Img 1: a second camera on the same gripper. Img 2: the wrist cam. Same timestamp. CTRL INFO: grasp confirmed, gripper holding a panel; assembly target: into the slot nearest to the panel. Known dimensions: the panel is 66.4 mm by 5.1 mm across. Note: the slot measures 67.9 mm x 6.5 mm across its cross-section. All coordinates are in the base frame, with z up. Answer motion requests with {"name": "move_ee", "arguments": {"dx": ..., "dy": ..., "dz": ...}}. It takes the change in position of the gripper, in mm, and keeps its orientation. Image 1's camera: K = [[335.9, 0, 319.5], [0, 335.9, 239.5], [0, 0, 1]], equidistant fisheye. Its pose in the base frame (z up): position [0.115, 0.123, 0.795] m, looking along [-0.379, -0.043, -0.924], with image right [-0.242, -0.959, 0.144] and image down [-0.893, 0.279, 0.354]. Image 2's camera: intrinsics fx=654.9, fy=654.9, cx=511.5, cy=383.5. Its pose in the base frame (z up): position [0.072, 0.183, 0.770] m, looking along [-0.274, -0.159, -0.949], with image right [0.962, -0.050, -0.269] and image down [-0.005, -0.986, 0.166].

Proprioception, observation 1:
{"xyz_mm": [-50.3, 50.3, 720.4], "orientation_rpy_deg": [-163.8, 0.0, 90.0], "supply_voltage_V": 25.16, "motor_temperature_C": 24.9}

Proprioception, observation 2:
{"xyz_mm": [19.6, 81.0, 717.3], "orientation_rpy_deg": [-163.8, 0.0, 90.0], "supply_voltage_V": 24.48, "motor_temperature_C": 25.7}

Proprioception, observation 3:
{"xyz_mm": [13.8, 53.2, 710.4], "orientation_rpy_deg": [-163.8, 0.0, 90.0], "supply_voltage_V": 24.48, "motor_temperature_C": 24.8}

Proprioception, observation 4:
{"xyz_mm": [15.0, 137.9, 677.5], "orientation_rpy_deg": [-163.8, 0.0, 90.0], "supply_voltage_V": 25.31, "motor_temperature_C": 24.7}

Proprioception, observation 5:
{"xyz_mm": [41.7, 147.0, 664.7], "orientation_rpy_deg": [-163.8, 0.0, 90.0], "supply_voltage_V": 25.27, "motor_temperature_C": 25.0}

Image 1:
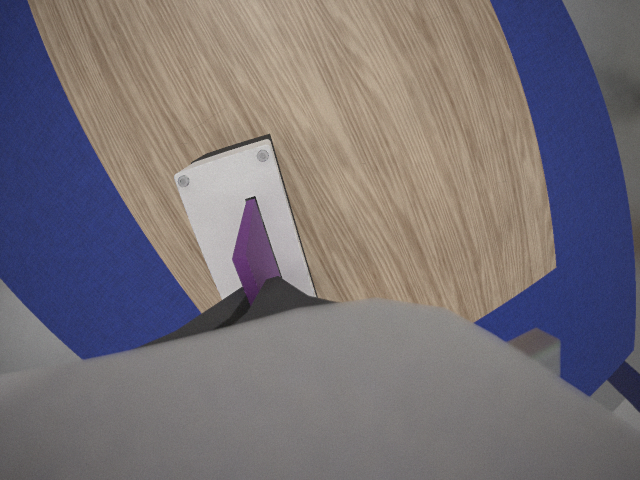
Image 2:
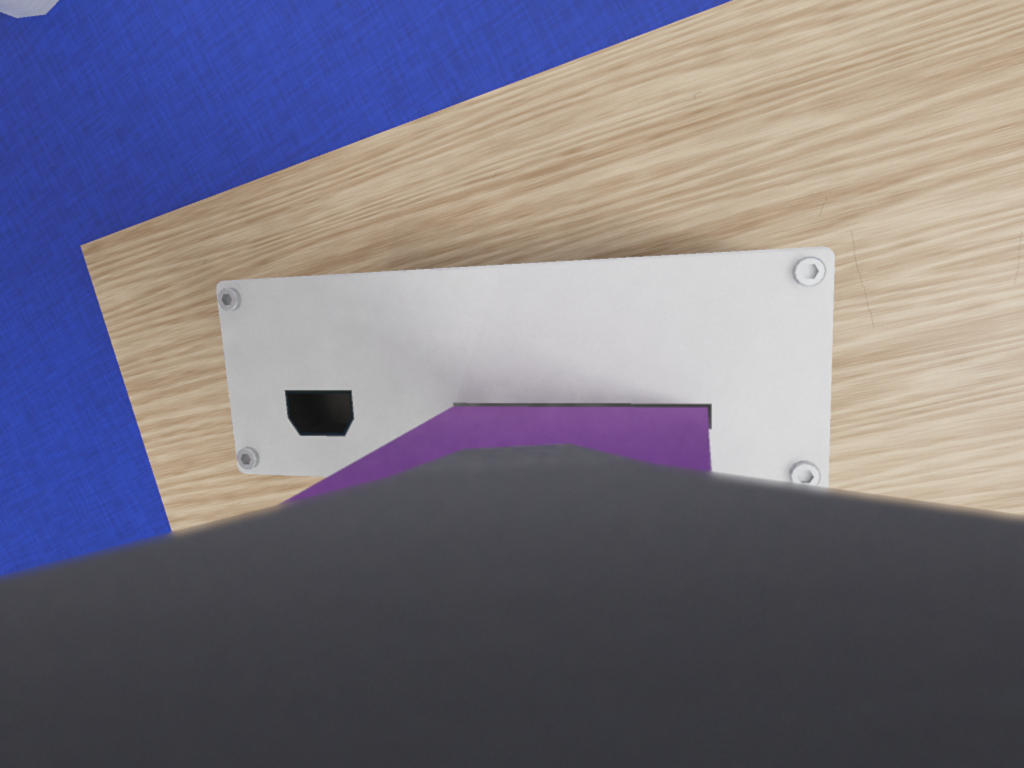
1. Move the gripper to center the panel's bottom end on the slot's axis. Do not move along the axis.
{"name": "move_ee", "arguments": {"dx": 0.3, "dy": 0.0, "dz": 0.0}}

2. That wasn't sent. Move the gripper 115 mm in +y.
{"name": "move_ee", "arguments": {"dx": 0.0, "dy": 115.0, "dz": 0.0}}

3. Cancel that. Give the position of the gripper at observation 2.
[19.6, 81.0, 717.3]
